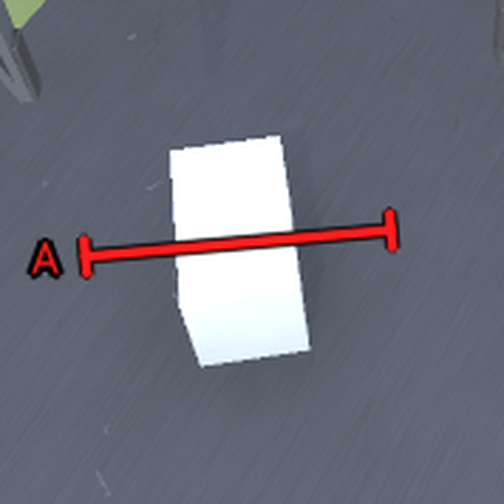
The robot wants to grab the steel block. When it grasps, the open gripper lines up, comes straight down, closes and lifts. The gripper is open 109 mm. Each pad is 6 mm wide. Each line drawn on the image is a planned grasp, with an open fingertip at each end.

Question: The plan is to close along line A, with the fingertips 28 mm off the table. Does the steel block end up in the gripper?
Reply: Yes.
